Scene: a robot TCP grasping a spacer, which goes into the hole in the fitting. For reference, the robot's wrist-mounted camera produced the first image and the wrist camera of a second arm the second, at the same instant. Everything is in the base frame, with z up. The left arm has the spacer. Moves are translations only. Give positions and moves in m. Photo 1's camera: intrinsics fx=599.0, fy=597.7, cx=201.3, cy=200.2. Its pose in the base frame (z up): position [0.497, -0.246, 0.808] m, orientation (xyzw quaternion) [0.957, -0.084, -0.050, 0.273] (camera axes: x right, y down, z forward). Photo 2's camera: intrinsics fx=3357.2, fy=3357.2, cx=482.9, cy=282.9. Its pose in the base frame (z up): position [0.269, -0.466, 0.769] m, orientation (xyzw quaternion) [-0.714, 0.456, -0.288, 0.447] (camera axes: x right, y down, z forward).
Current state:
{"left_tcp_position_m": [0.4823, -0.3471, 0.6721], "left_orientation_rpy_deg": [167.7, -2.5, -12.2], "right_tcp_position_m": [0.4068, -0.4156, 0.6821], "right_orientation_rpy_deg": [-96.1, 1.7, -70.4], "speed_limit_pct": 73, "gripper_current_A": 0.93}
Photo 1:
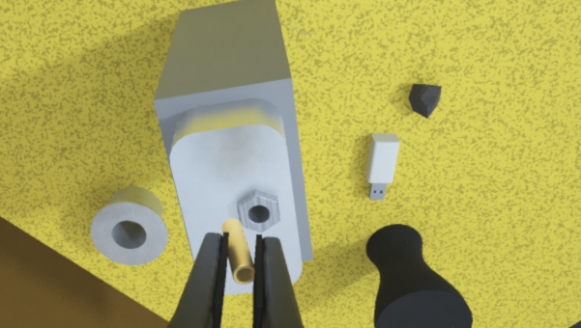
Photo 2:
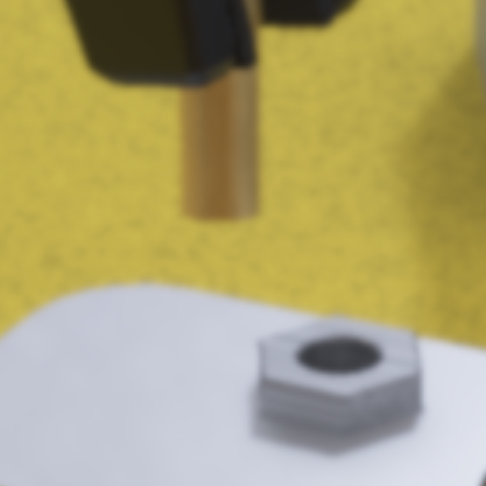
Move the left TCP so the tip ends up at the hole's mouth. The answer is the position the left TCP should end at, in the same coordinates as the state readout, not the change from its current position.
[0.4901, -0.3534, 0.6573]
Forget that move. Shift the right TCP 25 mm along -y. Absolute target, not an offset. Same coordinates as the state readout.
[0.4068, -0.4406, 0.6821]
